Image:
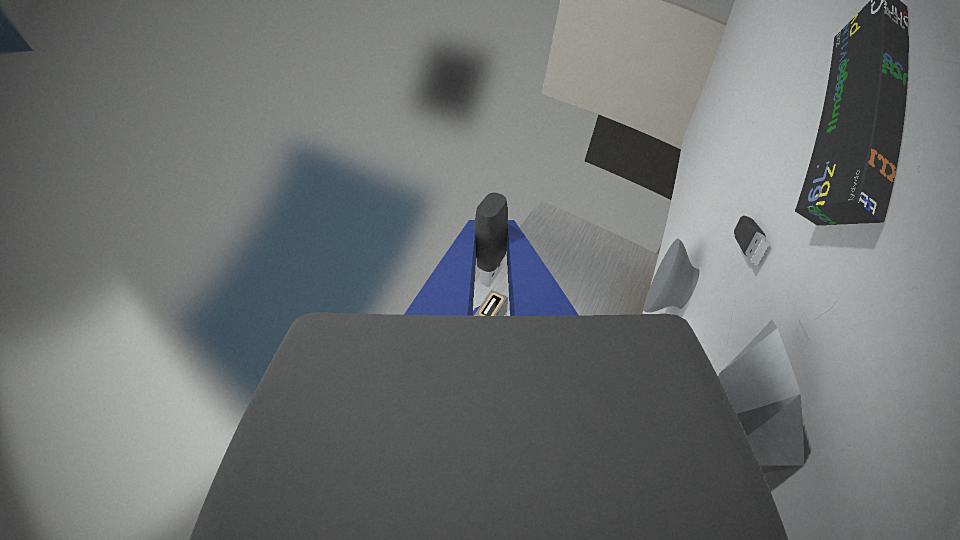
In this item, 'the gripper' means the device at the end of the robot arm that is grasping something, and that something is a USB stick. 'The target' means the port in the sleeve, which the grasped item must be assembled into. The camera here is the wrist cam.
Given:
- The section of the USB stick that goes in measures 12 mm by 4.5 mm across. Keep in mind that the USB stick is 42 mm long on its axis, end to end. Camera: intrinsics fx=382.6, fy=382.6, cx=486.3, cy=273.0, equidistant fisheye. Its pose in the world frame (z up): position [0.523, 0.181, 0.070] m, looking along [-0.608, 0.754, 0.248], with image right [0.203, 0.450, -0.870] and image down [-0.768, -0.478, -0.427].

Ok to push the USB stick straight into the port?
Yes. It's lined up and straight, so guide it straight in.
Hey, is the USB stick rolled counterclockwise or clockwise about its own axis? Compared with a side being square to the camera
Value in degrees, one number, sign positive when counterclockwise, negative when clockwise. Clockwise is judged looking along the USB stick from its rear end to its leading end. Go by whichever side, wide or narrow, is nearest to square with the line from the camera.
-29.0
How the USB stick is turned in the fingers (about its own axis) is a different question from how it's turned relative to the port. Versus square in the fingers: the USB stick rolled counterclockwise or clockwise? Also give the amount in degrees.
Clockwise, 29.0°
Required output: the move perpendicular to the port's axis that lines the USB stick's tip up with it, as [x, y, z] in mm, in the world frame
[0.0, 0.1, 0.0]
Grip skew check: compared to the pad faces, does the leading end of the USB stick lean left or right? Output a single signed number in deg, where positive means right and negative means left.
0.0
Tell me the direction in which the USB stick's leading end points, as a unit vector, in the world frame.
[-0.94, 0.34, -0.05]
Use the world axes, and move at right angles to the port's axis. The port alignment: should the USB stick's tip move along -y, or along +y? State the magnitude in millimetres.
+y, 0.1 mm
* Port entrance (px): (491, 305)
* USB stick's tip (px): (491, 275)
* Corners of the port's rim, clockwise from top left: (493, 294), (501, 298), (489, 317), (480, 313)
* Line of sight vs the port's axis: 30.5°
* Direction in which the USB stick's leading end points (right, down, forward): [0.01, 0.58, 0.82]
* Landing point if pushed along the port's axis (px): (491, 306)
